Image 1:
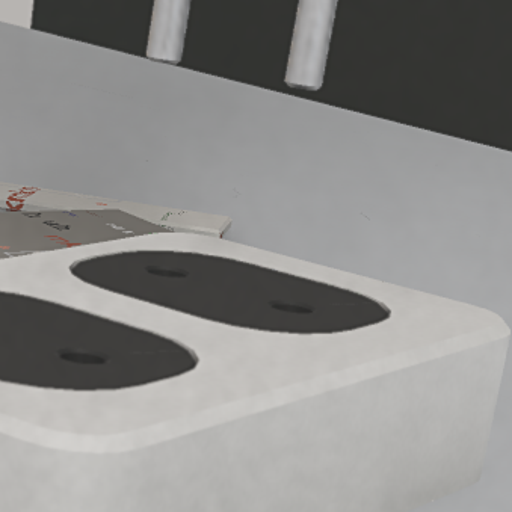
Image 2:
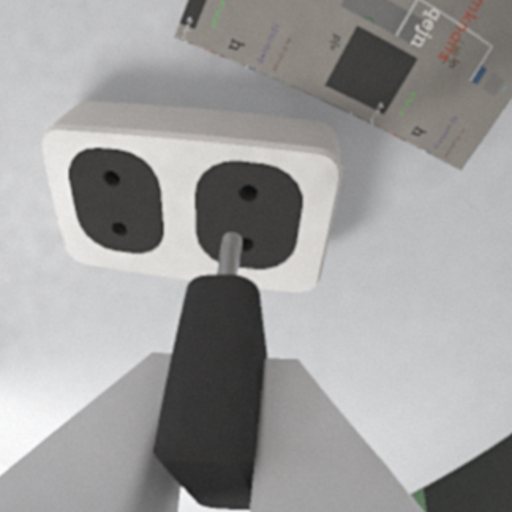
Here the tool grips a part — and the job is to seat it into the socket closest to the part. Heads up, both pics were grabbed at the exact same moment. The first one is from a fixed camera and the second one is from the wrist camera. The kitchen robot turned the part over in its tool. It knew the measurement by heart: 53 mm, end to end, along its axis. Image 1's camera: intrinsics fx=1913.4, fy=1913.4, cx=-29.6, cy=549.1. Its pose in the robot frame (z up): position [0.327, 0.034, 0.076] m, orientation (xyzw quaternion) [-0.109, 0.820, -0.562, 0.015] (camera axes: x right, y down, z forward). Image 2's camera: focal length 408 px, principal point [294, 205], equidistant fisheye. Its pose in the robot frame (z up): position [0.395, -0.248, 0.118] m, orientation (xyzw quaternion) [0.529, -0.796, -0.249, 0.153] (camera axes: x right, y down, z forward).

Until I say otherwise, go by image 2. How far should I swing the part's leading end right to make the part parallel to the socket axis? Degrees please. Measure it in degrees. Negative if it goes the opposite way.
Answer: 3
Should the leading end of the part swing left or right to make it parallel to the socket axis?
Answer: Right
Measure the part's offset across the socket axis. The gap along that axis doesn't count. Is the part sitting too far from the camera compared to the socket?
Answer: No
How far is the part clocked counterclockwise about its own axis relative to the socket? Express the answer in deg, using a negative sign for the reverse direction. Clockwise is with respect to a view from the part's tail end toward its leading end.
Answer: 8
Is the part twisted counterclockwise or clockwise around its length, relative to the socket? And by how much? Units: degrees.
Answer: 8 degrees counterclockwise
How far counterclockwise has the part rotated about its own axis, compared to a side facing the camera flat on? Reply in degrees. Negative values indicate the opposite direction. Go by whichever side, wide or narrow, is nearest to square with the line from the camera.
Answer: 11
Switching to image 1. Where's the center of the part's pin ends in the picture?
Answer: [231, 74]
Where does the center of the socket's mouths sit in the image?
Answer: [228, 288]
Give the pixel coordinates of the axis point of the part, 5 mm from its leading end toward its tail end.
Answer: [238, 32]
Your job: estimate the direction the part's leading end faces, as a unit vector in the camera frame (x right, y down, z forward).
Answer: [-0.13, 0.93, 0.33]
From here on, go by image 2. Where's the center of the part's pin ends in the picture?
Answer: [237, 269]
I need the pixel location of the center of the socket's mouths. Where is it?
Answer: [247, 220]
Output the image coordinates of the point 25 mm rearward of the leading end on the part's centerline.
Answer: [227, 354]
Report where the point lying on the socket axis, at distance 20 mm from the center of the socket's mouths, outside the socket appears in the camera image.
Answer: [238, 265]
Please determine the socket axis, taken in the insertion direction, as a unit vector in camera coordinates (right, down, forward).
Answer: [0.02, -0.56, 0.83]
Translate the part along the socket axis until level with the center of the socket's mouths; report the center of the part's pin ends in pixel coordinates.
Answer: [249, 208]
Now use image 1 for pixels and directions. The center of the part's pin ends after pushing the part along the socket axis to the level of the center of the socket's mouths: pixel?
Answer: [201, 280]
